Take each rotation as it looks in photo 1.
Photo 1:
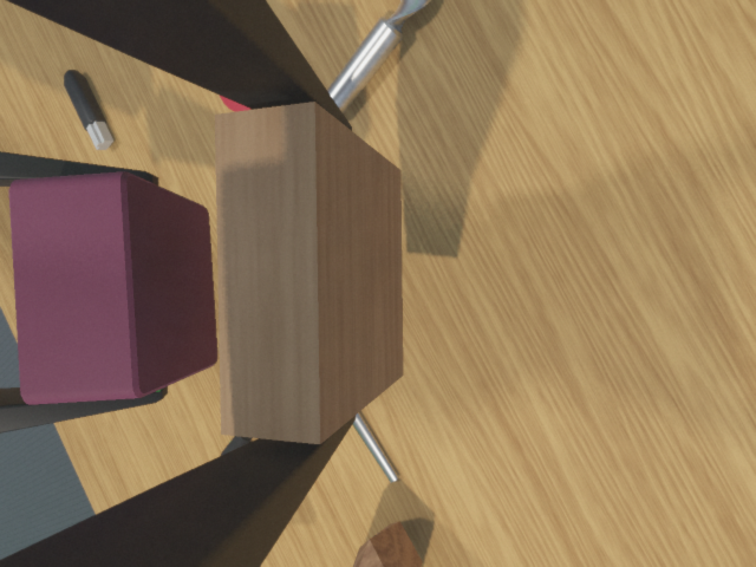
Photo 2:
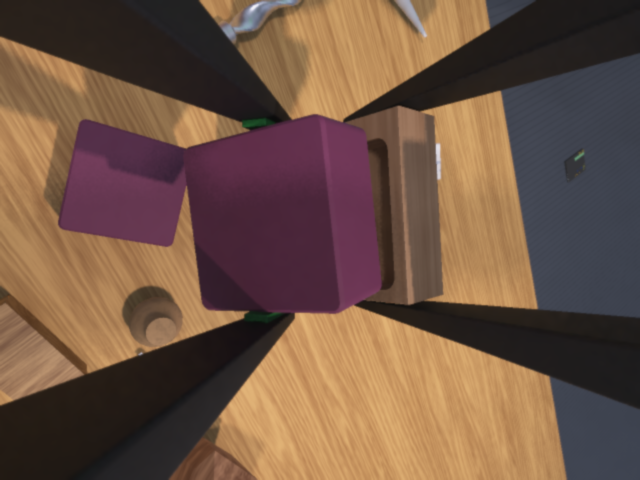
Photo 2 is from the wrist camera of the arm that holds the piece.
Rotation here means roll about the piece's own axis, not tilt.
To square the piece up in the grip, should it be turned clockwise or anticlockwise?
anticlockwise
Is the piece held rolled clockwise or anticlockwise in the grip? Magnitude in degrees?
5.1° clockwise
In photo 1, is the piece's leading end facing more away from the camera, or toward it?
toward
